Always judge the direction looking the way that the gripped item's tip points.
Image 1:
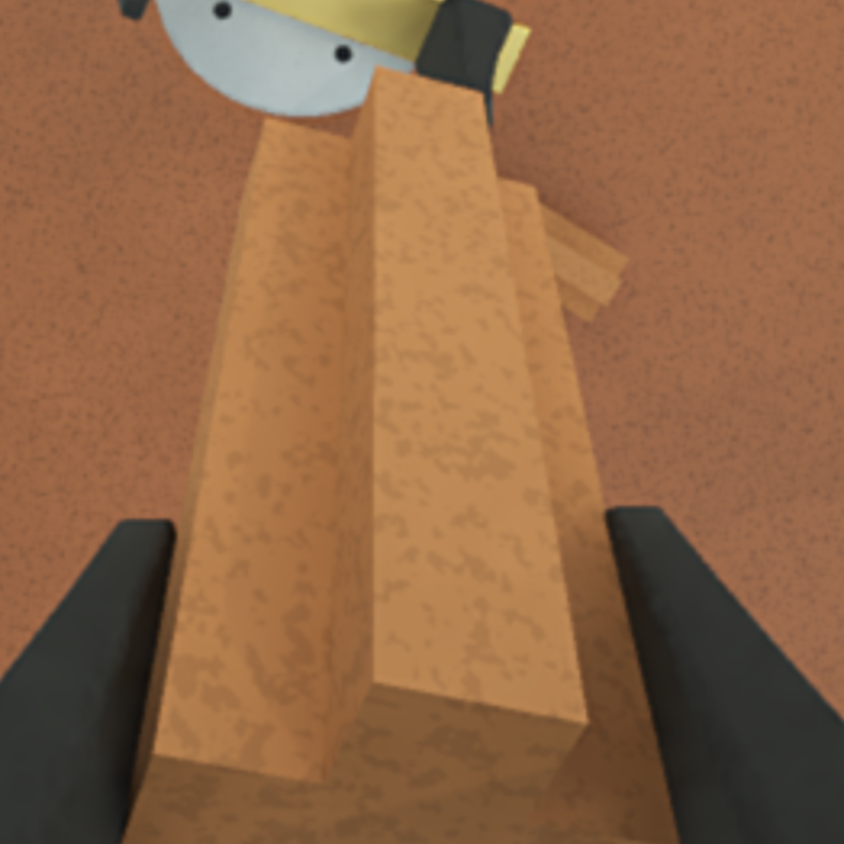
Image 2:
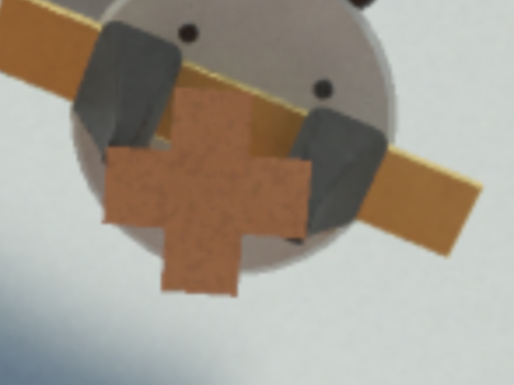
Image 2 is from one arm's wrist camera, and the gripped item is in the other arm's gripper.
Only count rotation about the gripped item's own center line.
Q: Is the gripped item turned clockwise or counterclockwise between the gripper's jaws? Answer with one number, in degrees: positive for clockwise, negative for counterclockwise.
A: 18

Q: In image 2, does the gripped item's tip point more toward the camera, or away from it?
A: toward
